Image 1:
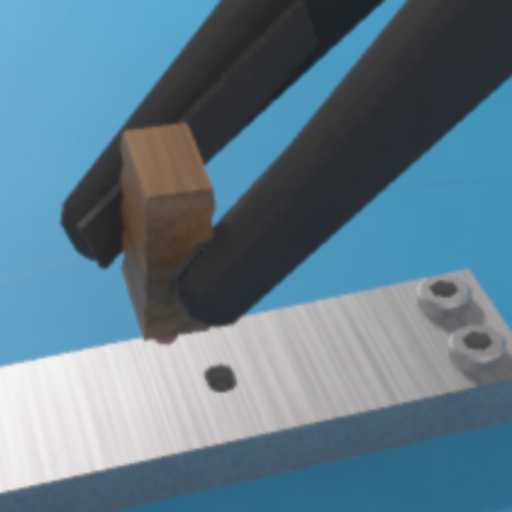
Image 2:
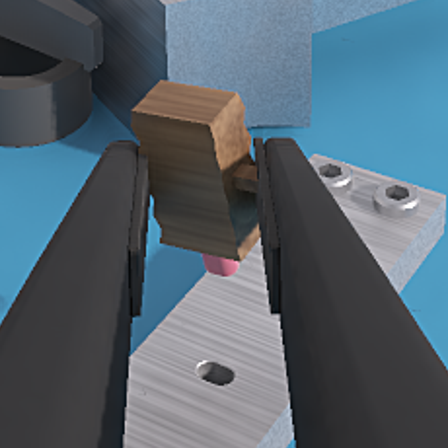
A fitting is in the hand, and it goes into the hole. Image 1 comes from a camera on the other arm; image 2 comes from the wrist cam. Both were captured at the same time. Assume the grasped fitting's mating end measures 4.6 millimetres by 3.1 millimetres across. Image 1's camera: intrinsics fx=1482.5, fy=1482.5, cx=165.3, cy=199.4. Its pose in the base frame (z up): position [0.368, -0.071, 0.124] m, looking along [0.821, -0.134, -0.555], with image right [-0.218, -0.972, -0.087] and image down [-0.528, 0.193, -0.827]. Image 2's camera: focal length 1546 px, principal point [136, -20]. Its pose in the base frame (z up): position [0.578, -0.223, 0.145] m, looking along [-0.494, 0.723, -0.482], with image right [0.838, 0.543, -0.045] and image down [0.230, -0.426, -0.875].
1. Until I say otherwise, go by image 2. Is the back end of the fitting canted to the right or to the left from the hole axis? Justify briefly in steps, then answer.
Bottom at [222, 268]
20 mm back along its center line: [192, 139]
If it were straight, that would be at [219, 138]
The difference has a component of 26.3 px to the left
At about 8.26 px/mm, that's 26.3 / 8.26 = 3.2 mm
Its back end leans asin(3.2 / 20) = 9° that way, so its bottom points to the right
=> Left
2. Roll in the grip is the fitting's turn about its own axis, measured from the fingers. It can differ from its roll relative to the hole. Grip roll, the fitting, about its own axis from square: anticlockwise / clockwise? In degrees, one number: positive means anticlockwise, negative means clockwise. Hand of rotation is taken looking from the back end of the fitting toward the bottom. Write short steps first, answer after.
Across its bottom, its midline runs from [208, 265] to [235, 271]
Square in the fingers, that would run from [206, 270] to [237, 265]
So it's rolled about 31° clockwise
=> -31
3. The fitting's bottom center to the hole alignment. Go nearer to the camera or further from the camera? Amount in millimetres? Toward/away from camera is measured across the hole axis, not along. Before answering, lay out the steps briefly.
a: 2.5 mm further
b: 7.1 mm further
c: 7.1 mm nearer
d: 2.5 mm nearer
Image 2: bottom at [222, 268], hole at [215, 372]
Image 1: bottom at [163, 332], hole at [220, 378]
Let g be the gap along the axis, d the offset away from image 2's camera, and s the offset to the right in image 2
s ≈ 1.2 mm
In image 2 it looks 12.8 mm out along the axis: 0.73 g + 0.68 d = 12.8
In image 1 it looks 5.7 mm out along the axis: 0.76 g - 0.44 d + 0.48 s = 5.7
Solving: g = 10.9 mm, d = 7.1 mm
=> c
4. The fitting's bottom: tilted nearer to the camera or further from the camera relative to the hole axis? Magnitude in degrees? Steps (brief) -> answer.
Bottom at [222, 268]
20 mm back along its center line: [192, 139]
If it were straight, that would be at [219, 138]
The difference has a component of 0.8 px further from the camera
At about 4.74 px/mm, that's 0.8 / 4.74 = 0.2 mm
Its back end leans asin(0.2 / 20) = 1° that way, so its bottom points nearer to the camera
=> Nearer, 1 degree
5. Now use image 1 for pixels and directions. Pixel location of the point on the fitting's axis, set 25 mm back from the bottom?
[167, 163]
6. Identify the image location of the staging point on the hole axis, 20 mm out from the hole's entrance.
[209, 243]
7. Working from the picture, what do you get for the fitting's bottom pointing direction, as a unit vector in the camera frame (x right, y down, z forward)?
[-0.02, 0.76, 0.65]
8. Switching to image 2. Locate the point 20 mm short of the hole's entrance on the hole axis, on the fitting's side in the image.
[212, 247]
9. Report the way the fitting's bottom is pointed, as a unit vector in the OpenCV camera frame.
[0.20, 0.86, 0.46]
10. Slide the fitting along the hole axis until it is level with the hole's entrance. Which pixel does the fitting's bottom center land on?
[223, 333]
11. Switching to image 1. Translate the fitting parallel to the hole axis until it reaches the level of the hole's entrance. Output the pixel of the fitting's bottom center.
[171, 404]
